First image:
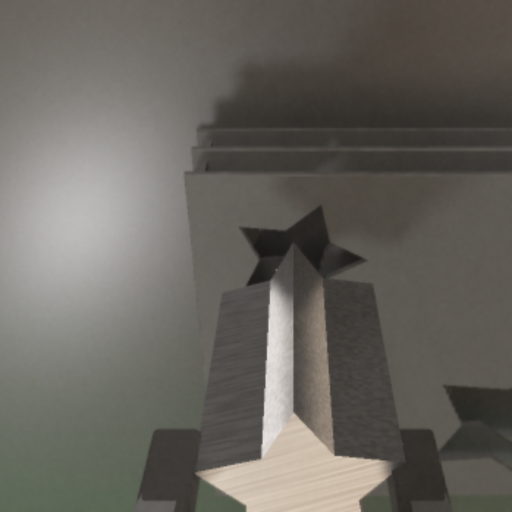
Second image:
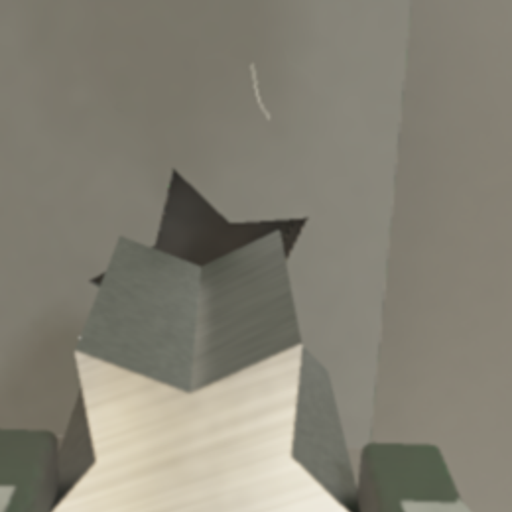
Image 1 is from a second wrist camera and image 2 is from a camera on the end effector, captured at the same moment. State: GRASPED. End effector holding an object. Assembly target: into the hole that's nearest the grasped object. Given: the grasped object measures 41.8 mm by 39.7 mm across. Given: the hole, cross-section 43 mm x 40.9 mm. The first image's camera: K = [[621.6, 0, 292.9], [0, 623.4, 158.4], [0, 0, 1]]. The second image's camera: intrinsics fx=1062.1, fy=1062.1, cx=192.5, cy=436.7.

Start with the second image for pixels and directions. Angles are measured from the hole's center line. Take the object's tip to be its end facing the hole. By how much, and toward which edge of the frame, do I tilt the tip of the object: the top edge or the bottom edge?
4° toward the bottom edge
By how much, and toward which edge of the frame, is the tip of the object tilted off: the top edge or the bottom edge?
4° toward the top edge
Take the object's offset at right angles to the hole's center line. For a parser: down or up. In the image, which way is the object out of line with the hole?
down
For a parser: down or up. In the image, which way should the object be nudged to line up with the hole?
up
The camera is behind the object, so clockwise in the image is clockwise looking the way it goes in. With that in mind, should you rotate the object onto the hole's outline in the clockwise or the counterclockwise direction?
Rotate it in the clockwise direction.
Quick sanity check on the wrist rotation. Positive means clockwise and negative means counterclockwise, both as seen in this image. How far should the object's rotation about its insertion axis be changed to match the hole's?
22°
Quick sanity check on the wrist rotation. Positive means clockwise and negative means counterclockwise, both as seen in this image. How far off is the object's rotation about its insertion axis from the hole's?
-22°
